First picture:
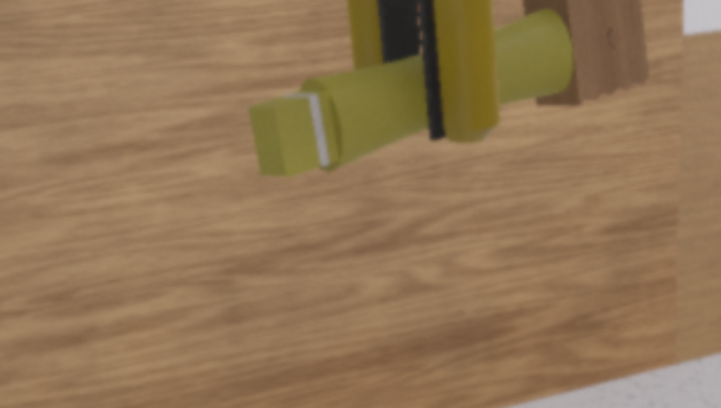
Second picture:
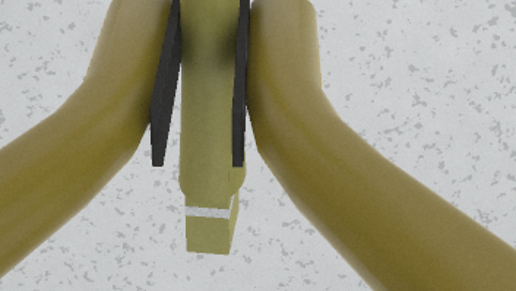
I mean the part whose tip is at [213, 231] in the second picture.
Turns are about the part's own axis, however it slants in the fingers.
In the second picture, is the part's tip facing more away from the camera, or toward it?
Away
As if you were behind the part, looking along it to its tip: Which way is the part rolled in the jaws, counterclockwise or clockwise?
Clockwise
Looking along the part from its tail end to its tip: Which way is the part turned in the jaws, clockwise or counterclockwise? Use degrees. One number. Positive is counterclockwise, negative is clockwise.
-6
